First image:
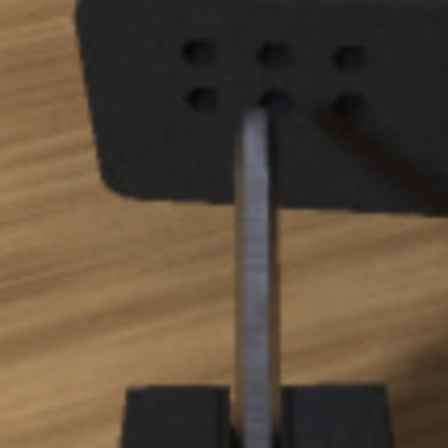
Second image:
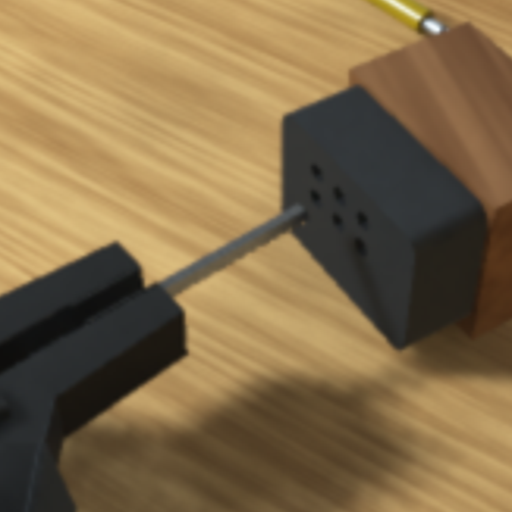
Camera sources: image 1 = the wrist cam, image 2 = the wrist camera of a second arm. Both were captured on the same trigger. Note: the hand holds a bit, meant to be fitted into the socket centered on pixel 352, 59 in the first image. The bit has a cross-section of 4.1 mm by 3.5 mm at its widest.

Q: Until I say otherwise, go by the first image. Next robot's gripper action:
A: Swing the bit's rear end 6° to the left, pivoting on its tip. Move the bit 8.8 mm to the right and 2.1 mm toward the viewer. Then push it straight in.
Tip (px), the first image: [256, 120]
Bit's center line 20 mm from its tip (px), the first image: [257, 286]
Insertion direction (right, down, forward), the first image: [0.13, -0.76, 0.63]
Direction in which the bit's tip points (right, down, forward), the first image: [0.03, -0.76, 0.65]
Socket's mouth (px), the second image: [362, 221]
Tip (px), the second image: [302, 212]
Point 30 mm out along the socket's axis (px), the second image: [223, 286]
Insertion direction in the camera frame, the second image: [0.82, -0.39, 0.41]
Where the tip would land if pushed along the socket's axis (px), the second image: [335, 197]
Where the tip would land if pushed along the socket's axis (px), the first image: [263, 65]
